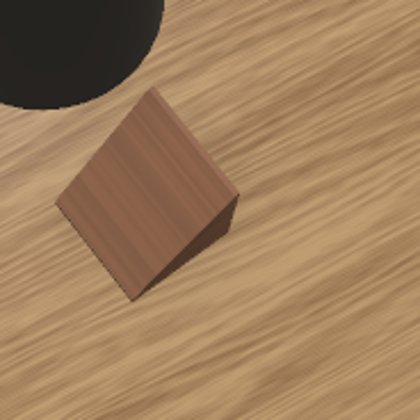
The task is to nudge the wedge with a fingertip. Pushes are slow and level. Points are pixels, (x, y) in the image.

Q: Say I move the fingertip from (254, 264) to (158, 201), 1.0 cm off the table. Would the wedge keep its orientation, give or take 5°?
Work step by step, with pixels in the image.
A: In the image, it goes mostly left.
The center of mass is at (156, 194).
The push's line passes through the center of mass.
Pushing left, through the center of mass, slides it with almost no turn.
Answer: Yes
